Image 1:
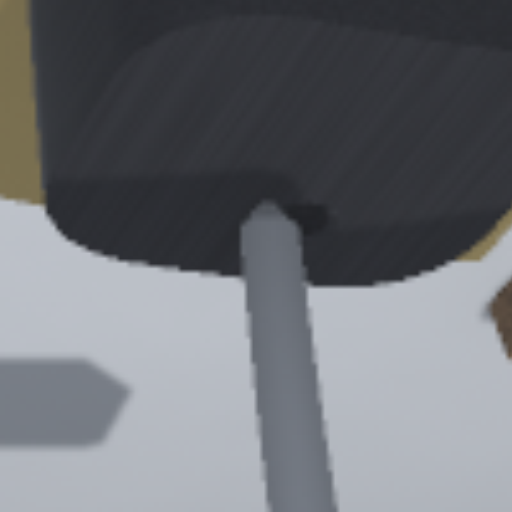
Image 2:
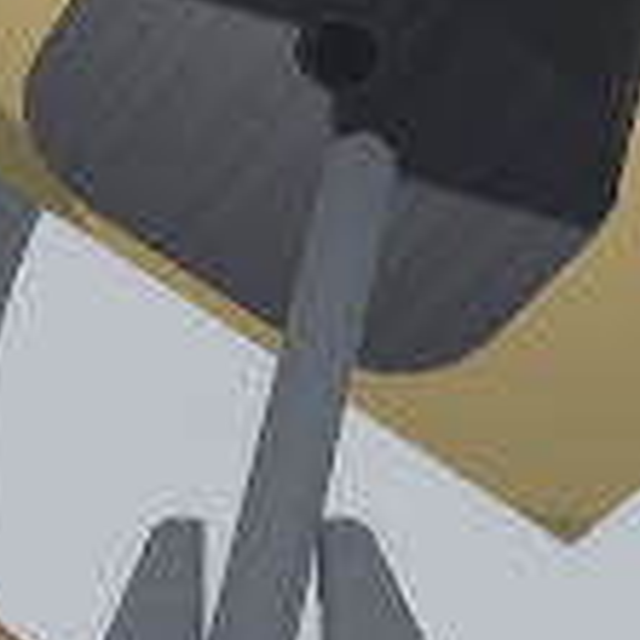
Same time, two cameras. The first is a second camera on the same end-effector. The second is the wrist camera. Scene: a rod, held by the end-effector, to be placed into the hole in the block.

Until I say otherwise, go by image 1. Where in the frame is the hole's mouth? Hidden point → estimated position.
(299, 224)
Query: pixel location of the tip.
(266, 204)
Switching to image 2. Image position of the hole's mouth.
(340, 57)
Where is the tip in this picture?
(367, 136)
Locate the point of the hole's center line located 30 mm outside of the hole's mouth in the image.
(203, 369)
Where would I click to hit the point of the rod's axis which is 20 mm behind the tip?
(320, 344)
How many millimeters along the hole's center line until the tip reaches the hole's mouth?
1 mm
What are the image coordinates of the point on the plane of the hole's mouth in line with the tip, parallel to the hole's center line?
(371, 127)
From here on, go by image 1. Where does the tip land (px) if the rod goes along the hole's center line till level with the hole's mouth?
(264, 194)
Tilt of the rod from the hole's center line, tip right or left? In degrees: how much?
6° right
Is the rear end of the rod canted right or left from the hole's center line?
left
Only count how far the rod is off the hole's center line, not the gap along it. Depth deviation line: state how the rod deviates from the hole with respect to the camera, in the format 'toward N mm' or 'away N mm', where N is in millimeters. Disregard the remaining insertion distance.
toward 5 mm
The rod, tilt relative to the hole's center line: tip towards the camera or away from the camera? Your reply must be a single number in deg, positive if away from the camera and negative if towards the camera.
0
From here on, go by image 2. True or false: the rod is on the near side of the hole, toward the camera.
False
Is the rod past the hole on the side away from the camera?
Yes
